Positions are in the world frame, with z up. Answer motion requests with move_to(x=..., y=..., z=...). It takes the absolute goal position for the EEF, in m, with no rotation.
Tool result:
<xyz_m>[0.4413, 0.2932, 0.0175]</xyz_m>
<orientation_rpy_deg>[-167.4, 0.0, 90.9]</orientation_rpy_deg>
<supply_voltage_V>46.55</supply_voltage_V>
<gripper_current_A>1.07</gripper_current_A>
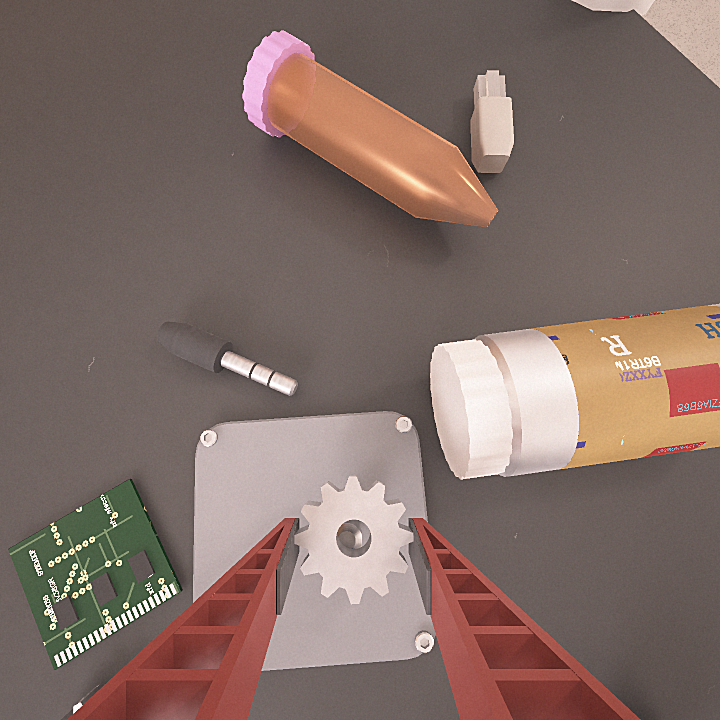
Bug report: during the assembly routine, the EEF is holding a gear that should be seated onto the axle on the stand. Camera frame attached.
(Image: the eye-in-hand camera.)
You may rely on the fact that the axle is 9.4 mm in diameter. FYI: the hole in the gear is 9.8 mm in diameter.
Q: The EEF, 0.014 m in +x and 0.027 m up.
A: move_to(x=0.4553, y=0.2932, z=0.0445)

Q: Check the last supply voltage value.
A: 46.55 V
